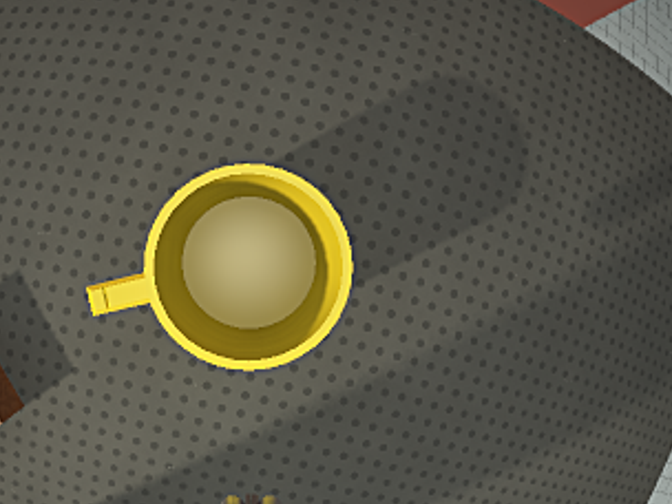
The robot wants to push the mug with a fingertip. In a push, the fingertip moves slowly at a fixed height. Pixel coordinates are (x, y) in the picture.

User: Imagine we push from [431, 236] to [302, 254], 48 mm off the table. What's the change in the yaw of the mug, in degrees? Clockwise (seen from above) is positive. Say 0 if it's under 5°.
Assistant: 0
